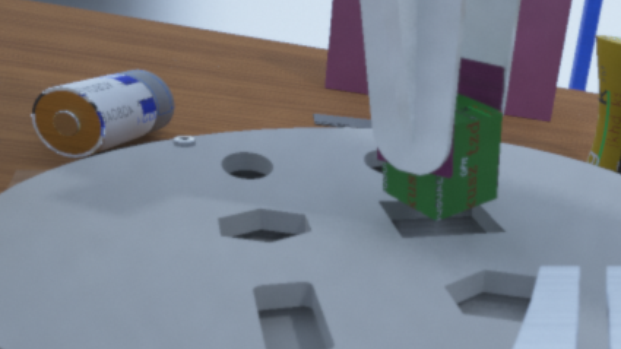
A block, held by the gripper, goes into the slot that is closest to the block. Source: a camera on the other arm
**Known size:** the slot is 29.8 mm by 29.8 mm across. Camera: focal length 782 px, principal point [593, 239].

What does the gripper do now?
Swing the block's tail end 7° to the far side, pivoting on its leading end. Roll it 25° clockwise, as seen from its tail end. Then push it straight in.
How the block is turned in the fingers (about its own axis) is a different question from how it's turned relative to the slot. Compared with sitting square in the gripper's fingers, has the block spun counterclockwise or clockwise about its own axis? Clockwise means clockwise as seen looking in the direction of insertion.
Clockwise
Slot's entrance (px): [440, 216]
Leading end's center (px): [440, 195]
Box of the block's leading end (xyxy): [383, 172, 497, 221]
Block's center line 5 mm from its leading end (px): [441, 179]
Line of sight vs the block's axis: 64°
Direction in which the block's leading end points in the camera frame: [-0.12, 0.87, 0.48]
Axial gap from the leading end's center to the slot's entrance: 7 mm
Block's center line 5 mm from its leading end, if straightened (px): [441, 178]
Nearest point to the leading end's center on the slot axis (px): [442, 192]
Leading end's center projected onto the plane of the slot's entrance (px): [439, 218]
